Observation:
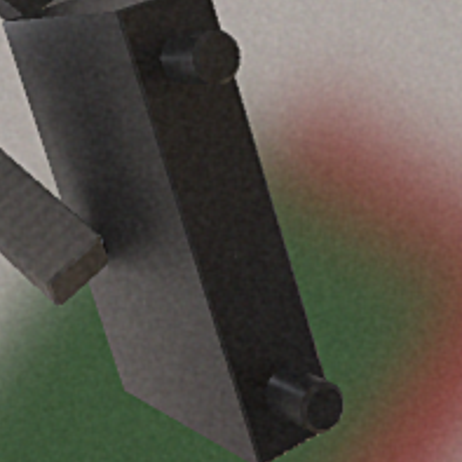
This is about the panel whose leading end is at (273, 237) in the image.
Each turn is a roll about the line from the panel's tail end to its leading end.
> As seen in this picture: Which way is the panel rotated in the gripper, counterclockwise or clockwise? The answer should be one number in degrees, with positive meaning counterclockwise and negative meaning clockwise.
-19

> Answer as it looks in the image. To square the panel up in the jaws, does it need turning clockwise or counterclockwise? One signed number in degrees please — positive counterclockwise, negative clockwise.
+19

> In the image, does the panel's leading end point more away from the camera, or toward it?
toward

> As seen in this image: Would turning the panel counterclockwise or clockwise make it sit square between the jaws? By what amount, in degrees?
19 deg counterclockwise

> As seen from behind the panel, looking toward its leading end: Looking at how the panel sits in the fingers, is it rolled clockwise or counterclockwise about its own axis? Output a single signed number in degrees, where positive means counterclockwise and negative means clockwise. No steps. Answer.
+19
